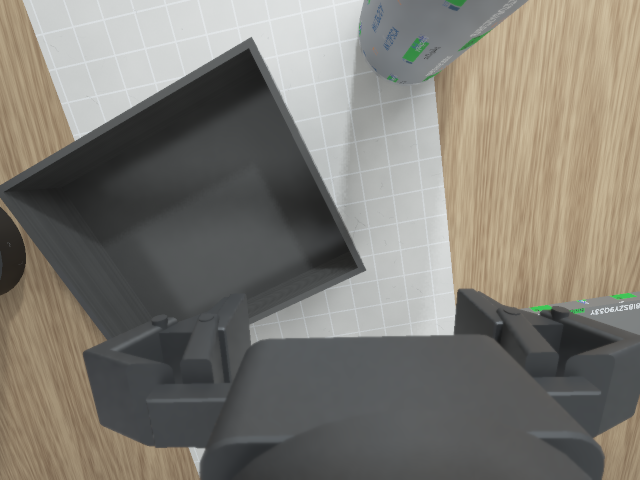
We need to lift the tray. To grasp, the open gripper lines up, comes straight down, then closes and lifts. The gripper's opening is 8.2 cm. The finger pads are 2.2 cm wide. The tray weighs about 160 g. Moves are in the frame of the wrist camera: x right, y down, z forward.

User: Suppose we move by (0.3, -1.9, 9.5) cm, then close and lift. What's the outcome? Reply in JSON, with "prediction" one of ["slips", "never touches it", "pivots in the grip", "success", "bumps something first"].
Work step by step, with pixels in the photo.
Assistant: Open fingertips: (284, 258) and (399, 256)
Their height above the table: 1.5 cm
Way in: clear.
The fingers overlap it by 2.9 cm from their tips.
Width at the pads: 3.4 cm
Once gripped, the pads press on it about 30° from head-on.
Weight: about 160 g
Center of mass: (204, 222), 10.3 cm horizontally from the middle of where it's gripped
That's more twist than the pads can resist.
Answer: {"prediction": "pivots in the grip"}
